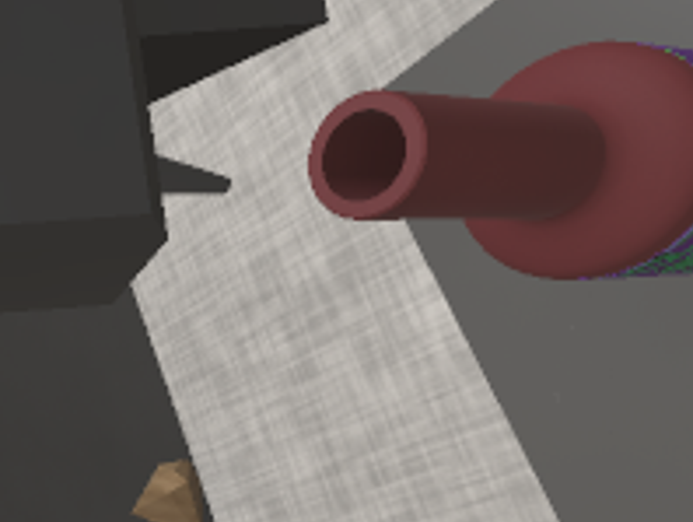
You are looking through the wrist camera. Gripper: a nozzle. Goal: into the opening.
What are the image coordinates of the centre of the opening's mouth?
(362, 155)

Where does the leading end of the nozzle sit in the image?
(224, 185)

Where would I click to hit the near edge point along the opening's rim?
(405, 156)

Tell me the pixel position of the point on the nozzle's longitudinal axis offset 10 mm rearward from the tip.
(168, 176)

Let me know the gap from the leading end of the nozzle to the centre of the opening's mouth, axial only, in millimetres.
13 mm

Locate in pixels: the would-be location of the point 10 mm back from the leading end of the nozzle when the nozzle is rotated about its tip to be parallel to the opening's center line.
(172, 184)

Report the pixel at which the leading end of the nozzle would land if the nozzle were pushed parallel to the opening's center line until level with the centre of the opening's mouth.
(288, 186)

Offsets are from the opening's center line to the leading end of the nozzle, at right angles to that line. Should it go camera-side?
Yes.

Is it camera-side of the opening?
No.
